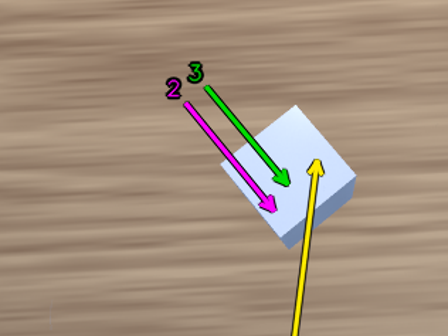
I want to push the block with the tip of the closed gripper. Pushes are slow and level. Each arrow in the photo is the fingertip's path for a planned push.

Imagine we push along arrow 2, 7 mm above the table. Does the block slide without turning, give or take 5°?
No.
